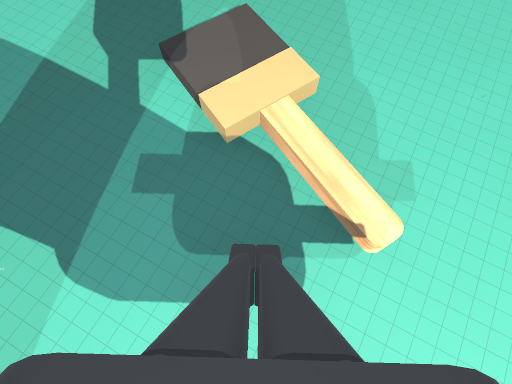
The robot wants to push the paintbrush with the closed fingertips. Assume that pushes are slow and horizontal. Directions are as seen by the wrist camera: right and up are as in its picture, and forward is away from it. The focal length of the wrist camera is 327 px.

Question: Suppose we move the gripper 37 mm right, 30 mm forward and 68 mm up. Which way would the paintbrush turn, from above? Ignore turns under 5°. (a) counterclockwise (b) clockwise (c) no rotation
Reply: a
